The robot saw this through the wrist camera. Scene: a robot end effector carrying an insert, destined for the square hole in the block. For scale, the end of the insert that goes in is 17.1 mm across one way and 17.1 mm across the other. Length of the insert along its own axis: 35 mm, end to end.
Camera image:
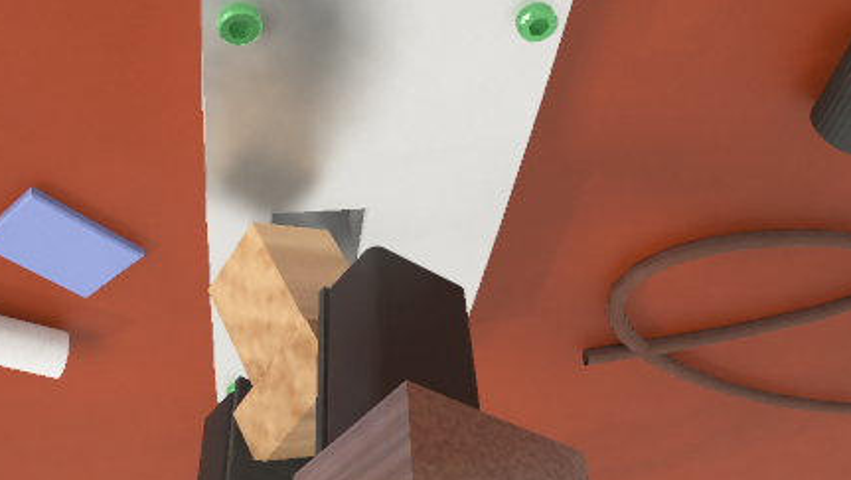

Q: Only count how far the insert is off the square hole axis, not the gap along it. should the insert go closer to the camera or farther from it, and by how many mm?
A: farther from the camera, 8.1 mm
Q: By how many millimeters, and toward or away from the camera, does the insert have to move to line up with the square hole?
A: 8.1 mm away from the camera.
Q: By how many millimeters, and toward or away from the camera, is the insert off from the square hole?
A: 8.1 mm toward the camera.
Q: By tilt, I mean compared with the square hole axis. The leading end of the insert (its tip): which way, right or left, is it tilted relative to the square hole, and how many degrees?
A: Left, 17°
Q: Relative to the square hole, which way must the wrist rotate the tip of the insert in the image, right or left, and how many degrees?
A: Right, 17 degrees
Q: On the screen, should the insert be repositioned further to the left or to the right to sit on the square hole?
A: It should be repositioned further to the right.
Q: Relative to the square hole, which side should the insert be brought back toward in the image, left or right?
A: Right
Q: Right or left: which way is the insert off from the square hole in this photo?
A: It's off to the left.
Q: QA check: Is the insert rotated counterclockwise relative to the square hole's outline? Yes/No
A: No
